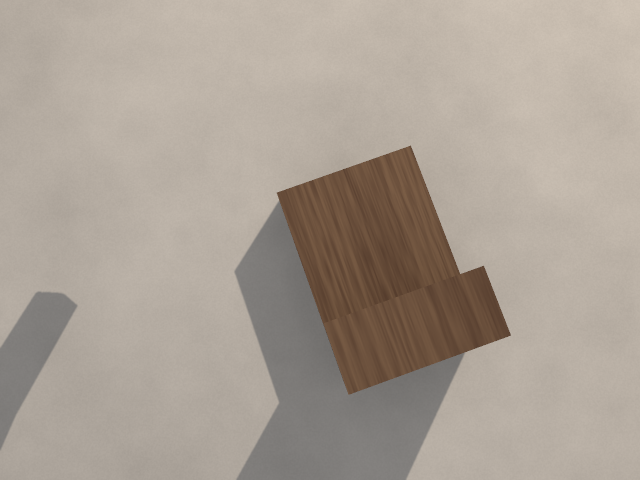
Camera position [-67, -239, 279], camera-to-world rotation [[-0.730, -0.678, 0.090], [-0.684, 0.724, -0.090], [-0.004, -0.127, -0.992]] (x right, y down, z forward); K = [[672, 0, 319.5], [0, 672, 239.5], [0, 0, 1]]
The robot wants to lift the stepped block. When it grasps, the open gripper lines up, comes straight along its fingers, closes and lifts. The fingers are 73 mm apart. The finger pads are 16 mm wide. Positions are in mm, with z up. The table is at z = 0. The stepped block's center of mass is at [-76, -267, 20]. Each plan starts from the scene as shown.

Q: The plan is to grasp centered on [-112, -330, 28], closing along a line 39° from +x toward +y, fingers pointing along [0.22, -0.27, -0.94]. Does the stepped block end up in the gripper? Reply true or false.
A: false

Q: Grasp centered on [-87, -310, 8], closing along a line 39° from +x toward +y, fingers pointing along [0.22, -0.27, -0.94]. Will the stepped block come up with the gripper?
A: No

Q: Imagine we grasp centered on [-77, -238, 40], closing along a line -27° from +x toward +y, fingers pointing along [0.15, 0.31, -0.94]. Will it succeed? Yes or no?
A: Yes

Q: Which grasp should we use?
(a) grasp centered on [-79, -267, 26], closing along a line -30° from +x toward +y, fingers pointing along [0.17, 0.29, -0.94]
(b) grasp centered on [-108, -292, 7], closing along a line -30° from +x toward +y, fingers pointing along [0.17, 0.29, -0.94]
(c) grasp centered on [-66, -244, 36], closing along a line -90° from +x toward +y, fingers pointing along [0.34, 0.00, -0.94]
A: (a)

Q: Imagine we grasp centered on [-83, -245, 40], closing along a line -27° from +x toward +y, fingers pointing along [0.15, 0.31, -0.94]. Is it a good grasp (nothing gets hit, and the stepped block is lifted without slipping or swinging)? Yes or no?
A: Yes

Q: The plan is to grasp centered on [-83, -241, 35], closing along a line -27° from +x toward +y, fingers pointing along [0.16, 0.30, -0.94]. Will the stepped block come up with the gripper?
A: Yes.

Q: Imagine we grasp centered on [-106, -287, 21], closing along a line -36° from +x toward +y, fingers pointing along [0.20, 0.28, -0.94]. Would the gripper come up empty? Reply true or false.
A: false

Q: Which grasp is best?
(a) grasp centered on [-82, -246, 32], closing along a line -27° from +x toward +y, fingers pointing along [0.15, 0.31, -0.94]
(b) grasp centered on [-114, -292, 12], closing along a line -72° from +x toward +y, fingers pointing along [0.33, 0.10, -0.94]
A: (a)
